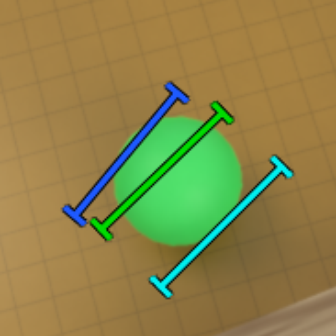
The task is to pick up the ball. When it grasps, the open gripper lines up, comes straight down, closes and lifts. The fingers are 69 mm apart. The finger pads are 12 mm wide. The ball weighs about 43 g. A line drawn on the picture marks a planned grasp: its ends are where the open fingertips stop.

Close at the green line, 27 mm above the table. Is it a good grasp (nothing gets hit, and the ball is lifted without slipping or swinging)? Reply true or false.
true
